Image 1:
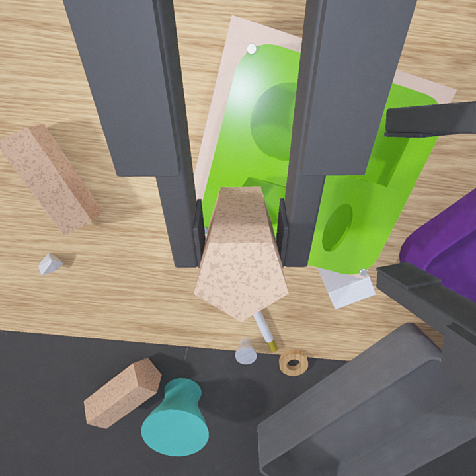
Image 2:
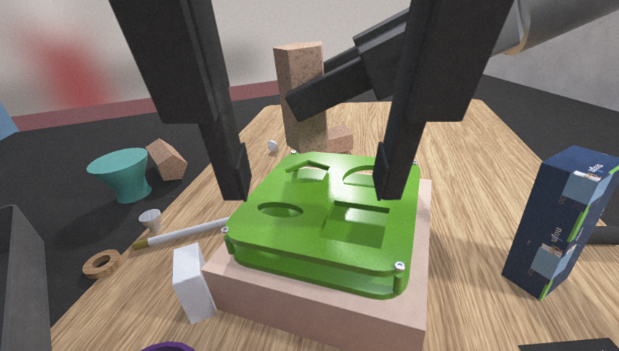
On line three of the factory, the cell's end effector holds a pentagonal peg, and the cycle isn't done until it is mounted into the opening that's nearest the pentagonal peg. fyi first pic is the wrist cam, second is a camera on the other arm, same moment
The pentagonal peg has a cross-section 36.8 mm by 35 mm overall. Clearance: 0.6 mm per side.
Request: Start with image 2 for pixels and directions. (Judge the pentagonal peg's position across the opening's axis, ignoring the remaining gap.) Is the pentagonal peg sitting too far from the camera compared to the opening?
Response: Yes

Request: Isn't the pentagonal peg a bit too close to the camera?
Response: No

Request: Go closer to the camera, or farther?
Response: Closer.

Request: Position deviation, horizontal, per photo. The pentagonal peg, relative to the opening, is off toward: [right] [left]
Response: Right

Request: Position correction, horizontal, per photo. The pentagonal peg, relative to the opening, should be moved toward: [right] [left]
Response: Left

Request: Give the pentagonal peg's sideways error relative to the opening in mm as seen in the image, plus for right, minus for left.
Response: +4.6 mm

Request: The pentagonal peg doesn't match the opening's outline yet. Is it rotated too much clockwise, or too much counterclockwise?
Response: It's rotated too much counterclockwise.
